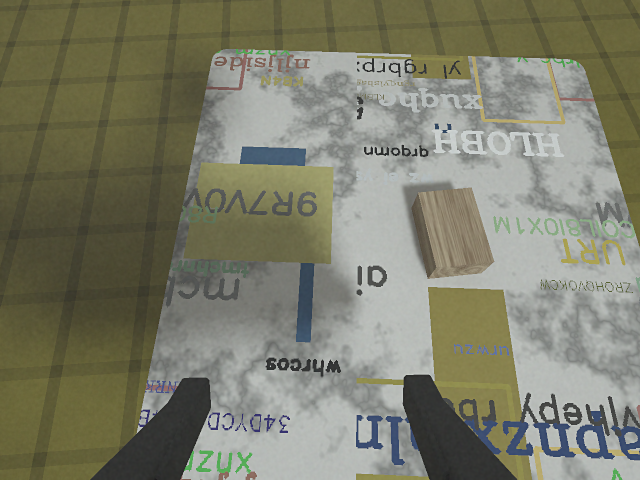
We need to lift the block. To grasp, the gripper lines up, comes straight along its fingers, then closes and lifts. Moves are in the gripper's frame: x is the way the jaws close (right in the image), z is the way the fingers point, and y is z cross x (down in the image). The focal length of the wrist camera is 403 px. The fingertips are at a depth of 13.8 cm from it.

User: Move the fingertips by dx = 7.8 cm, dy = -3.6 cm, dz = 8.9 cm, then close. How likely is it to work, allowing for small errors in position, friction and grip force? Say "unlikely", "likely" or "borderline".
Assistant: likely

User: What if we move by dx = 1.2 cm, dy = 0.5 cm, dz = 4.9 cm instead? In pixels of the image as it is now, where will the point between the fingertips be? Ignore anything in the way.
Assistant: (336, 342)

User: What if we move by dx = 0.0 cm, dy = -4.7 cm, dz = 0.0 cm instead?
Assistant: (304, 260)

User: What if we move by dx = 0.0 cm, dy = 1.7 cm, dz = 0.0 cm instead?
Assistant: (307, 436)

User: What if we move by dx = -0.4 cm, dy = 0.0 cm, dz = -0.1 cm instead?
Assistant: (294, 394)
